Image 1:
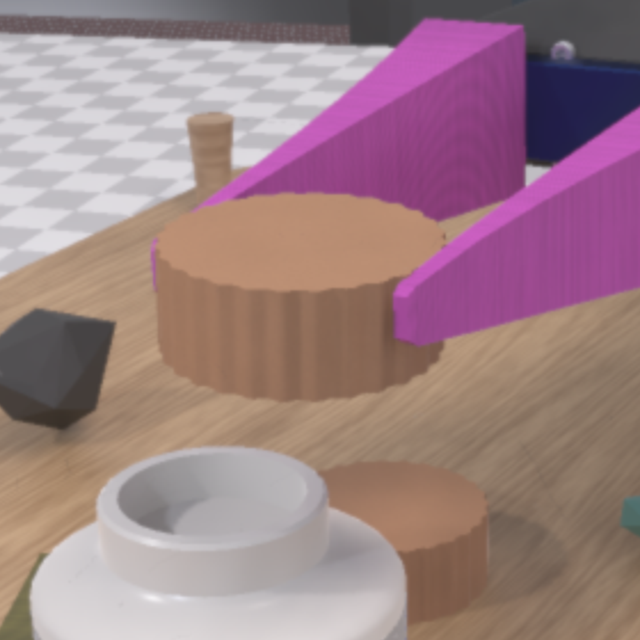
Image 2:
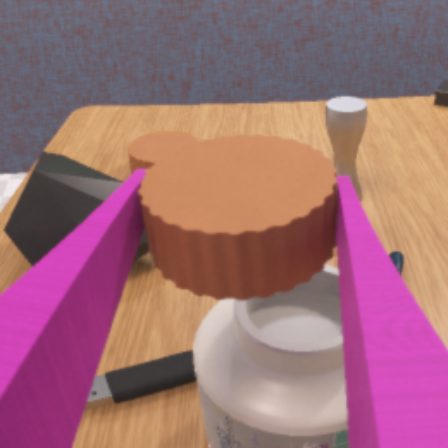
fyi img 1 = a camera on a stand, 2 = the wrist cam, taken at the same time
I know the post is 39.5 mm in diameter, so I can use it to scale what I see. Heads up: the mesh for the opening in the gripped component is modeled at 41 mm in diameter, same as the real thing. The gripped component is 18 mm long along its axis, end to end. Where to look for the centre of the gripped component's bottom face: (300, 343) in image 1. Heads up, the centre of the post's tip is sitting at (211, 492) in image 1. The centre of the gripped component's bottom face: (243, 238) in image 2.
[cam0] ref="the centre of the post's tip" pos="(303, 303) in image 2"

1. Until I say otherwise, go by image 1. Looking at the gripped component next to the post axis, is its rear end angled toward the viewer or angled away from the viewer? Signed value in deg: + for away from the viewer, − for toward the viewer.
-1
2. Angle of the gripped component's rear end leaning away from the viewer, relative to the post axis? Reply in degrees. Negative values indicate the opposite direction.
-1
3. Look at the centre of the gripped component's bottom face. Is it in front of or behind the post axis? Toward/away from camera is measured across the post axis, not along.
in front
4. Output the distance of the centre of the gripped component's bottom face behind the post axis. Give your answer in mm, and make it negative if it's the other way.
-4
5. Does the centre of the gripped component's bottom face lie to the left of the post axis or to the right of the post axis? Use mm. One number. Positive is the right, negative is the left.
16
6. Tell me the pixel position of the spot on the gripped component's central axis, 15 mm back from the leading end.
(300, 255)
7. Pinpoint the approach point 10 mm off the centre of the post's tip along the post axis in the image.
(208, 439)
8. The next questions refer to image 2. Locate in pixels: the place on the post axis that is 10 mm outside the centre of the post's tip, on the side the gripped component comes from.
(303, 276)
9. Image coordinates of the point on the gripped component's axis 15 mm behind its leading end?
(238, 187)
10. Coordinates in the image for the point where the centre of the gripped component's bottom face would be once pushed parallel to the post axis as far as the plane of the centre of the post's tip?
(248, 319)
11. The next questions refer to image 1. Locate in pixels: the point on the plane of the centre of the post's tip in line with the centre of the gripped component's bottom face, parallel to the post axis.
(306, 498)
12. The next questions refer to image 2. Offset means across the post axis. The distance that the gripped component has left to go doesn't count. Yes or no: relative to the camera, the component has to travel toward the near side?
No
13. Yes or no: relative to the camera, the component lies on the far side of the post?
No
